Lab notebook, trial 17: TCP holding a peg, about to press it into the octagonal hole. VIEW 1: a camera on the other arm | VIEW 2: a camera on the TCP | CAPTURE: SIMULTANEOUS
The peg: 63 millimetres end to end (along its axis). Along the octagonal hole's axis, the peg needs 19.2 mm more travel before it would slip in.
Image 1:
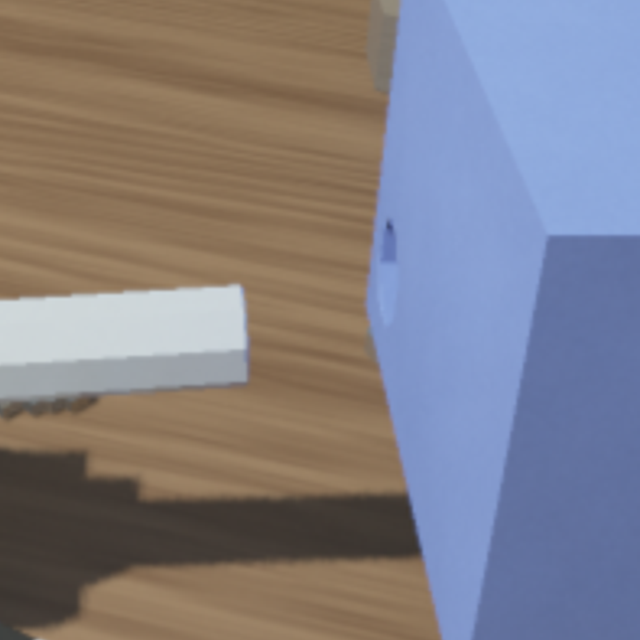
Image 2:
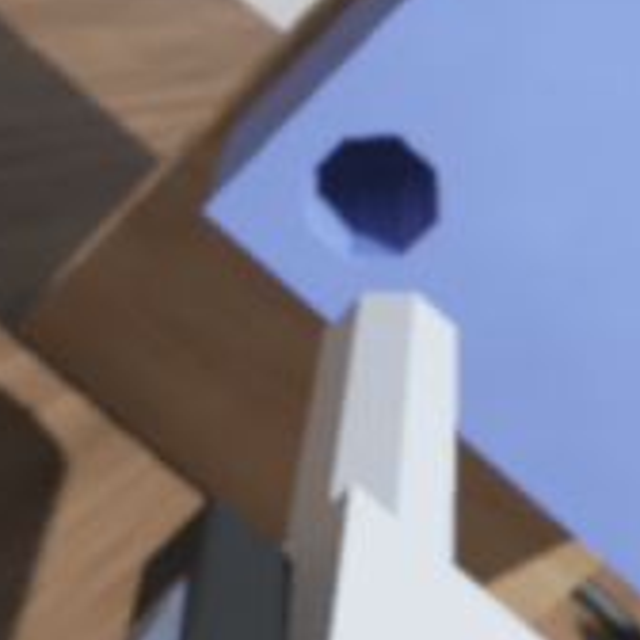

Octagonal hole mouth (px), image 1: (387, 272)
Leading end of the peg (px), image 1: (245, 336)
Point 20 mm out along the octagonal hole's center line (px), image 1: (238, 271)
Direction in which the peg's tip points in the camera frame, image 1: [1.00, -0.06, 0.05]
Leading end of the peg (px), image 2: (390, 349)
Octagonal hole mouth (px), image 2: (372, 197)
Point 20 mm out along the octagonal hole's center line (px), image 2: (368, 266)
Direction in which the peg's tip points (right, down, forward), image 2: [0.08, -0.34, 0.94]
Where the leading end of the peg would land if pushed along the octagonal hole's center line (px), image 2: (392, 275)
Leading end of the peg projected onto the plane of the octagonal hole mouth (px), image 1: (391, 337)
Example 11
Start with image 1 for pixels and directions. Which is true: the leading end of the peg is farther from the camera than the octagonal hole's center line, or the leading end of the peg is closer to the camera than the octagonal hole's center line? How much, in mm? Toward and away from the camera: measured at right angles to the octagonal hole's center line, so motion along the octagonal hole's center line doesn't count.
Closer, 3 mm
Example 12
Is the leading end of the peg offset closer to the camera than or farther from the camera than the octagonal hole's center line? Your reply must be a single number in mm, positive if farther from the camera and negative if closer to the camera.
-3
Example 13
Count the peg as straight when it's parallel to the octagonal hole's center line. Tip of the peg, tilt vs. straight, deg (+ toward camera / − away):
2°
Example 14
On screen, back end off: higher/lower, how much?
Lower, 4°
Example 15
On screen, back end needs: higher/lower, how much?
Higher, 4°
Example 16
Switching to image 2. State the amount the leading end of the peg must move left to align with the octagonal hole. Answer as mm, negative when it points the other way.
+2
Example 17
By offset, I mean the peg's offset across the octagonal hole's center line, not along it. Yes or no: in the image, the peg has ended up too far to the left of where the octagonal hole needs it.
No
